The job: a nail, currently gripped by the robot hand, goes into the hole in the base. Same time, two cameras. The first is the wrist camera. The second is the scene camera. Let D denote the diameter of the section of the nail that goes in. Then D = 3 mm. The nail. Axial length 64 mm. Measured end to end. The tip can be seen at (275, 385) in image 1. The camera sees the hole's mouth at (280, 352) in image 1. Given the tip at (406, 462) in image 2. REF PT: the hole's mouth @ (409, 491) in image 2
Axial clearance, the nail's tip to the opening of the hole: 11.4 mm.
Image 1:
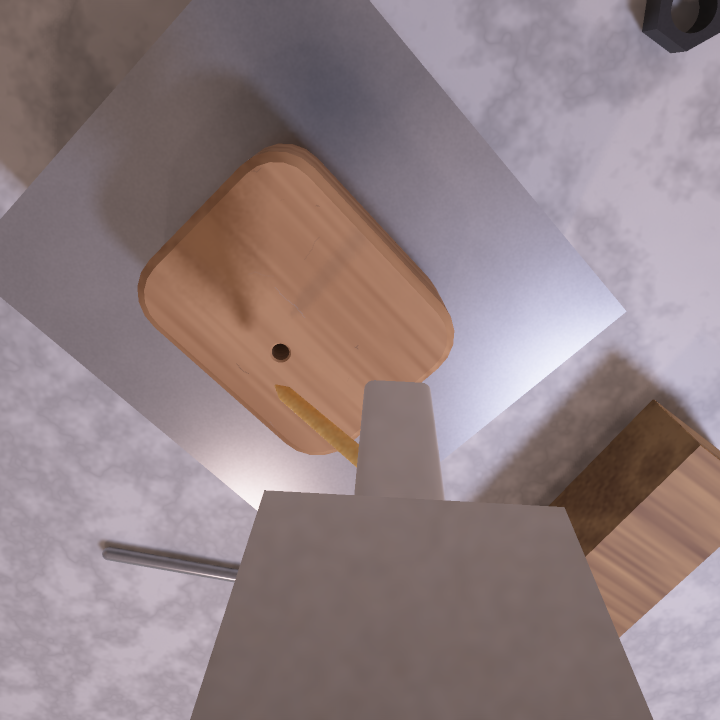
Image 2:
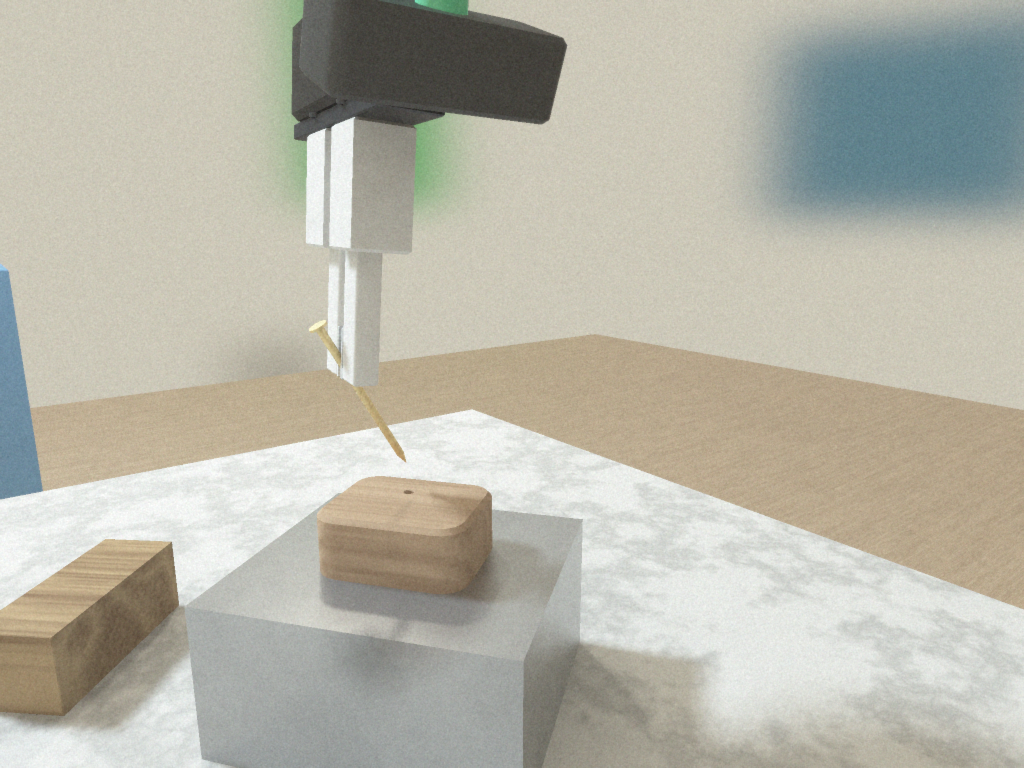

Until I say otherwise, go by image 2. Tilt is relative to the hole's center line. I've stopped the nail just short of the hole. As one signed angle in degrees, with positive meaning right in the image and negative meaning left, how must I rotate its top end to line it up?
27°
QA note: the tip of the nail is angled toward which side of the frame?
Right
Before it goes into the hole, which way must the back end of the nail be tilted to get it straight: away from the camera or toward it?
The back end must be tilted 11° away from the camera.
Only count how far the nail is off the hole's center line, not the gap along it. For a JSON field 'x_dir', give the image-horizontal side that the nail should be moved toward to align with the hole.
right
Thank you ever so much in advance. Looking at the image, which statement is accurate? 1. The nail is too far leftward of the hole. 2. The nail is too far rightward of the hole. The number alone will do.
1
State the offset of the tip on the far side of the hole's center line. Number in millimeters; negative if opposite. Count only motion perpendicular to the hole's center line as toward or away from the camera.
2.4
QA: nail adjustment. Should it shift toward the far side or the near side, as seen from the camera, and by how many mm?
Near side, 2.4 mm
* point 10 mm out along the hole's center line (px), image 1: (276, 370)
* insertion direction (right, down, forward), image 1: [-0.03, -0.37, 0.93]
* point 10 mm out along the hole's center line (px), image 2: (408, 467)
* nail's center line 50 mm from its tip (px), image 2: (338, 358)
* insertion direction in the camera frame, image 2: [0.00, 0.97, 0.22]
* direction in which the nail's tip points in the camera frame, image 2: [0.42, 0.80, 0.43]
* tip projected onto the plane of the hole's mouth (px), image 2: (406, 489)
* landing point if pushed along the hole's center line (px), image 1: (280, 363)
